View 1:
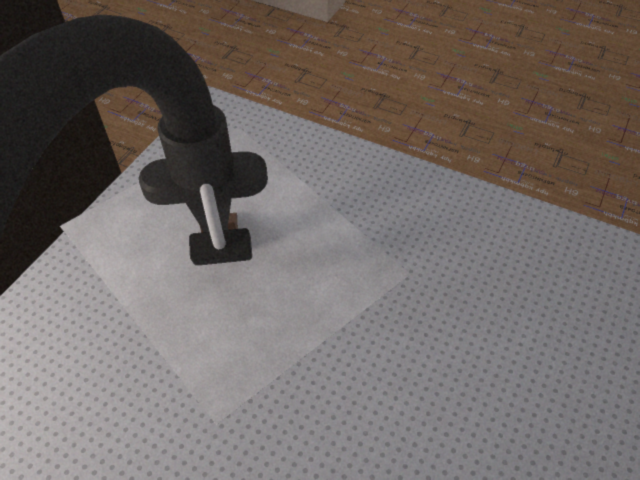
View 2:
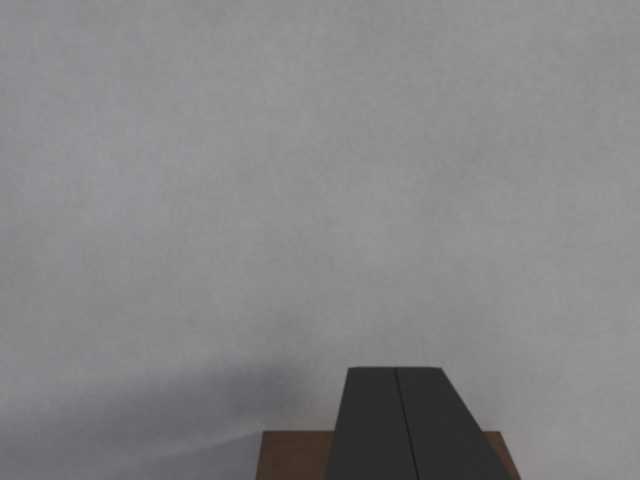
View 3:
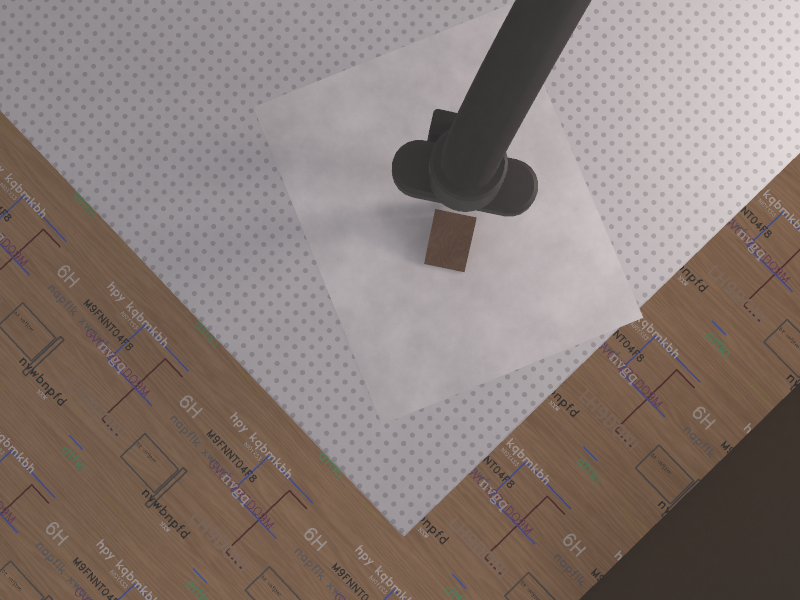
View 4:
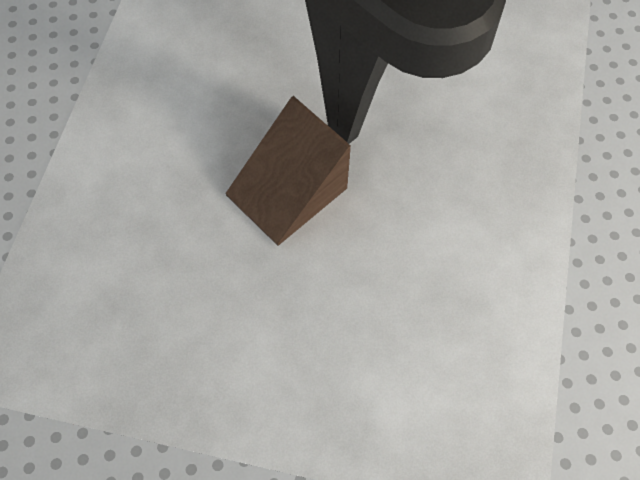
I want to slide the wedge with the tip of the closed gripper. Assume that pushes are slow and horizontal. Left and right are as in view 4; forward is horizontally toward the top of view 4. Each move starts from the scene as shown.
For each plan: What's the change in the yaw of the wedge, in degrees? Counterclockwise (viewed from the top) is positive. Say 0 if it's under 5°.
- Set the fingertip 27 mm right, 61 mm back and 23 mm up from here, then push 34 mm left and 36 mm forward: 18
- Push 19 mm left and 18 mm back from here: 0
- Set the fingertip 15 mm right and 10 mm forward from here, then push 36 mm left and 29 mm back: 0
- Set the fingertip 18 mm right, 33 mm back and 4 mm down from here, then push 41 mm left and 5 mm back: -29
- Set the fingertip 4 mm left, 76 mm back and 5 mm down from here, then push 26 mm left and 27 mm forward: -17
